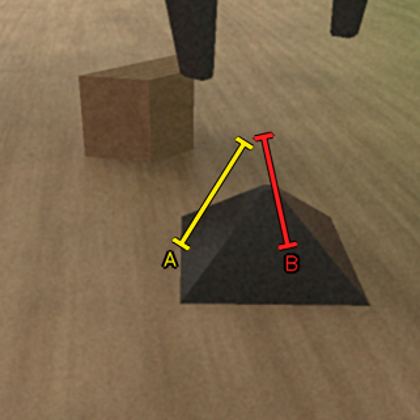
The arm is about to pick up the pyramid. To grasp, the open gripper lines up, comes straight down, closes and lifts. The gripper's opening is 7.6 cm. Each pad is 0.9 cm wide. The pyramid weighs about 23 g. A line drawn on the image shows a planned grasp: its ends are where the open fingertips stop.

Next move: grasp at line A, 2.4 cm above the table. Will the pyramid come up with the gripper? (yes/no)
no
